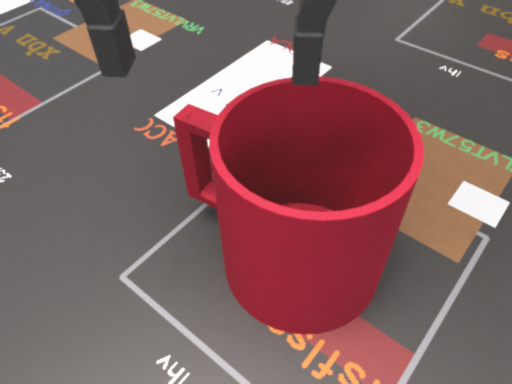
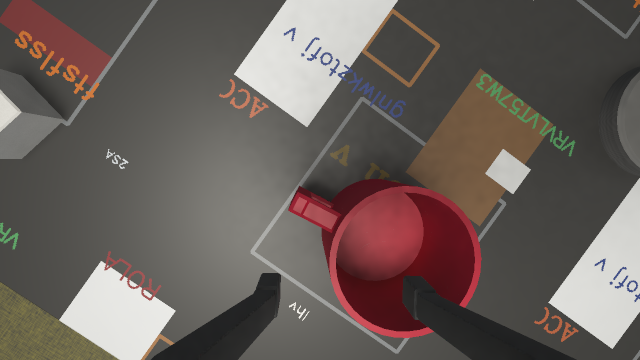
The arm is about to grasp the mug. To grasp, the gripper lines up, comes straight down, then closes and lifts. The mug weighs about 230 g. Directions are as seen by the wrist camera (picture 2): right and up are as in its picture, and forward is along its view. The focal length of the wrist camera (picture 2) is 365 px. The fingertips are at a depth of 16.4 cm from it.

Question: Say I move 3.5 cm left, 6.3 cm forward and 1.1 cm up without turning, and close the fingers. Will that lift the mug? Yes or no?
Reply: No

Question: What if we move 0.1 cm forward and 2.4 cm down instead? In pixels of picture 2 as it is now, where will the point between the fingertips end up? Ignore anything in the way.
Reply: [341, 340]

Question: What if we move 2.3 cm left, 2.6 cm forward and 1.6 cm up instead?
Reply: [295, 241]

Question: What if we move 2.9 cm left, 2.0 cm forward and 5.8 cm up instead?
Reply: [282, 160]

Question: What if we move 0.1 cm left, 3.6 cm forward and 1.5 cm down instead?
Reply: [336, 295]

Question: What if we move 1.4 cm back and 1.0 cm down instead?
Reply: [344, 322]

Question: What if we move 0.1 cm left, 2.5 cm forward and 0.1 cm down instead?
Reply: [336, 276]

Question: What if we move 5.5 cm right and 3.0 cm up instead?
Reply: [463, 221]

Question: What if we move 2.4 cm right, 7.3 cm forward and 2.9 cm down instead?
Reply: [372, 299]
